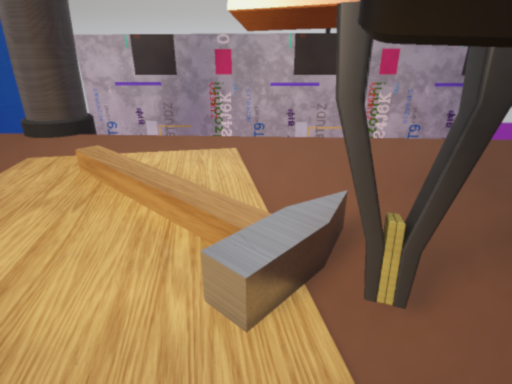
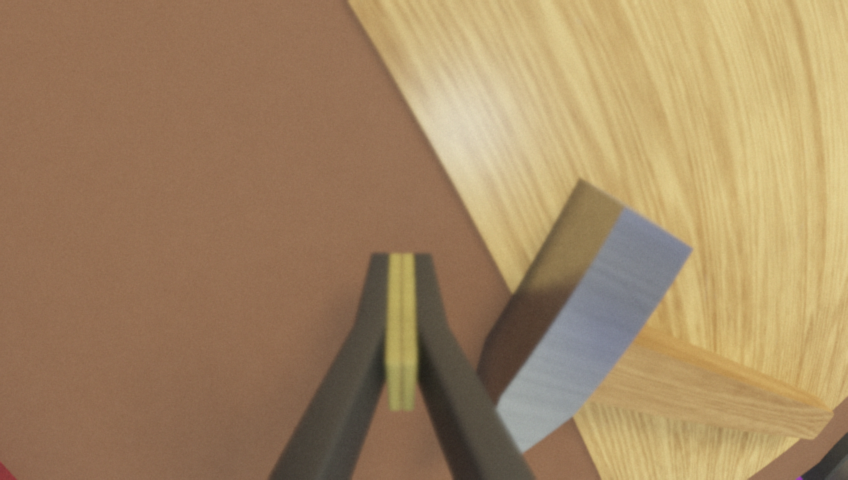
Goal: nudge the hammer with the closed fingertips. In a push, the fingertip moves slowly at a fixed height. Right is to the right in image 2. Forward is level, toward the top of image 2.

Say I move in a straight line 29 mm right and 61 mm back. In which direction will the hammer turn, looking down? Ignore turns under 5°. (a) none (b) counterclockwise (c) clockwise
b

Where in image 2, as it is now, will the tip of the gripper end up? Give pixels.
(496, 444)

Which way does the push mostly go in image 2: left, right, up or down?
down

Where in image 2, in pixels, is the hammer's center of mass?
(601, 350)

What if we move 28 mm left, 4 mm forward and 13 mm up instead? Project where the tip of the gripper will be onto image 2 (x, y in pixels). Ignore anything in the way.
(267, 295)

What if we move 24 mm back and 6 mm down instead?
(402, 348)
